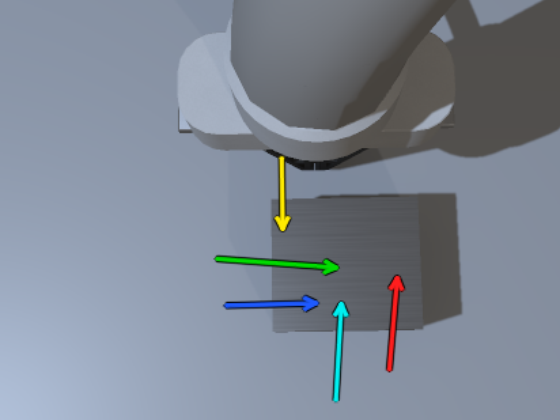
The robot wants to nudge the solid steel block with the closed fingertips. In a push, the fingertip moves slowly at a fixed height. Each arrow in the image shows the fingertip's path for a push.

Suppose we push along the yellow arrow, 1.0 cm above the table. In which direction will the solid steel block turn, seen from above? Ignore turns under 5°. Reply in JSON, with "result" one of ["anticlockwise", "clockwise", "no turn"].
{"result": "anticlockwise"}
